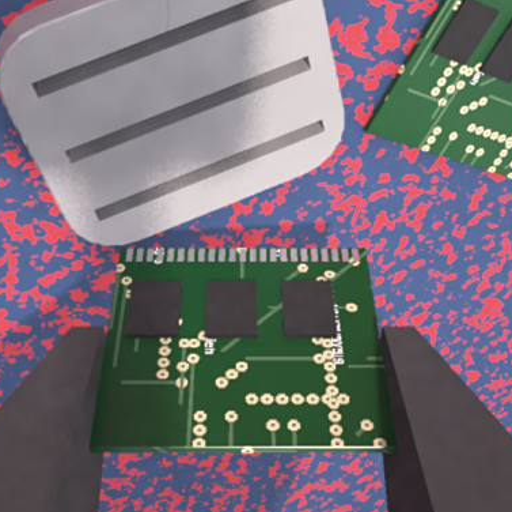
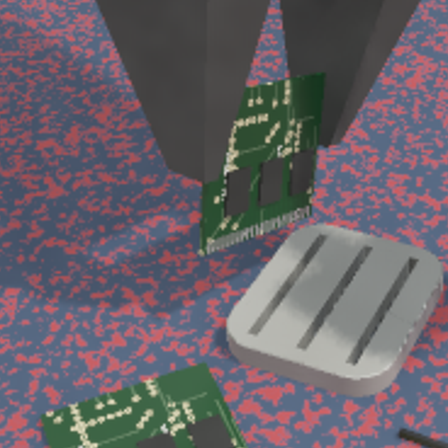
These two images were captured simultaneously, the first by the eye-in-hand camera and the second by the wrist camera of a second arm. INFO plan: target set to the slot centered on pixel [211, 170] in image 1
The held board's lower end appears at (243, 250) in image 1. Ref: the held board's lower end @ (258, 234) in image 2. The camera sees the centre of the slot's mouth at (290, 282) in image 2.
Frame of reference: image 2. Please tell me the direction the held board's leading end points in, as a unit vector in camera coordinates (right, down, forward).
[-0.11, 0.86, 0.50]

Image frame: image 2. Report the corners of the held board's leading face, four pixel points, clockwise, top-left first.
(200, 254), (306, 215), (310, 216), (204, 256)

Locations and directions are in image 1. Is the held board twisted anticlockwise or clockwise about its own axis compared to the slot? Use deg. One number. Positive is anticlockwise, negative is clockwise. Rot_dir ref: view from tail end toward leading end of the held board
-13.9

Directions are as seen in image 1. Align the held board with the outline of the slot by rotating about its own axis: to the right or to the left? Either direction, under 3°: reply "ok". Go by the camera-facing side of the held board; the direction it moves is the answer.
left

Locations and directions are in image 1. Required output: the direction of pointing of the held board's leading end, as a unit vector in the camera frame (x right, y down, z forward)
[0.00, -0.67, 0.75]

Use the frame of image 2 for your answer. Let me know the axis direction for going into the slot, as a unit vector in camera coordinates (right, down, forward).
[0.03, 0.69, 0.72]

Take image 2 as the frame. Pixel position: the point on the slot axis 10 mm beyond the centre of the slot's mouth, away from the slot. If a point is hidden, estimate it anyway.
(287, 256)

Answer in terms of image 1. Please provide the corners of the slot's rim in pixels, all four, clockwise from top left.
(94, 210), (322, 119), (324, 131), (99, 221)

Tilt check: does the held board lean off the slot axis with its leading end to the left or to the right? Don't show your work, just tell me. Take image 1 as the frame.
right

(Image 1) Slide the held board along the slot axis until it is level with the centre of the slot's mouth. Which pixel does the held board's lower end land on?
(221, 204)

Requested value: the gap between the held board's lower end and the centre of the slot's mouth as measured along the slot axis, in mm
15.3 mm

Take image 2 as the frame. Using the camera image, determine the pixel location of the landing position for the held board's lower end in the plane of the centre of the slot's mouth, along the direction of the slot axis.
(262, 273)

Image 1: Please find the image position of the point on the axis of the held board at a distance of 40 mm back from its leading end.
(243, 423)

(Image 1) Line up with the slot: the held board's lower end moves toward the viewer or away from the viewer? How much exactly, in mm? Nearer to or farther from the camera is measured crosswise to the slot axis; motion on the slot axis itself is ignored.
toward, 9.5 mm

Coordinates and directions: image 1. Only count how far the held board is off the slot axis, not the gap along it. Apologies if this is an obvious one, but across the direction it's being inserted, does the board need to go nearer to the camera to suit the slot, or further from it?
nearer

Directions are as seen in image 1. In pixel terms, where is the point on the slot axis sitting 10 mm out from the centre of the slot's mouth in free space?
(224, 198)
